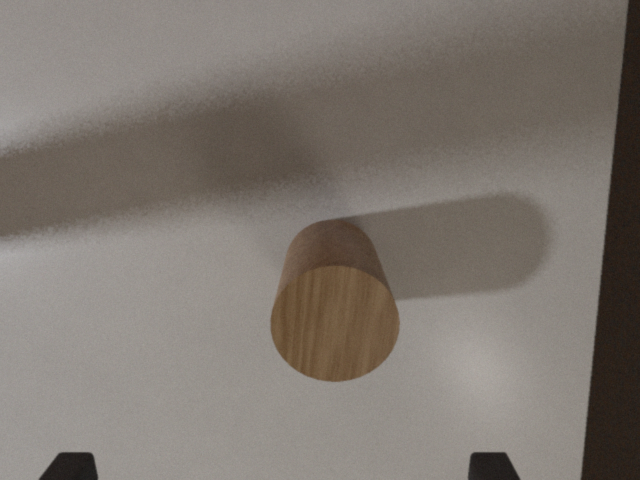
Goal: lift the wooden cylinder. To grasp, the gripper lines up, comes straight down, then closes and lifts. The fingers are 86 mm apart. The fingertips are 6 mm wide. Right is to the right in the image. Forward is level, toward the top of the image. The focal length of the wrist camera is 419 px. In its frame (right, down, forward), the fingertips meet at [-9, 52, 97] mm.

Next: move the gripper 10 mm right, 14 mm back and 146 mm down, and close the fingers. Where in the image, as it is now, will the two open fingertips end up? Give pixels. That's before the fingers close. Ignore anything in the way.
[249, 279] and [399, 278]

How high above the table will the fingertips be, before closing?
26 mm

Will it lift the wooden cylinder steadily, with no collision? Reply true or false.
true
